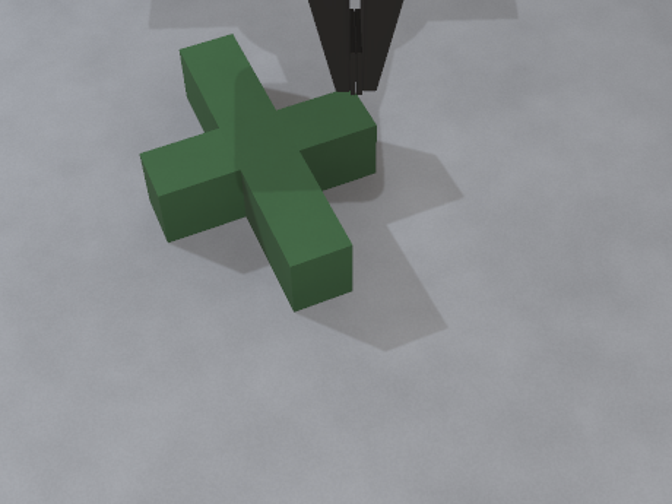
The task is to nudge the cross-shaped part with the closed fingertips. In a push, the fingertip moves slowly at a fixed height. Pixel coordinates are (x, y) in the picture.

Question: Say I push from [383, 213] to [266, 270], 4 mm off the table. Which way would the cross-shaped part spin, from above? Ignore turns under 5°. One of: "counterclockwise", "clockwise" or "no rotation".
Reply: clockwise
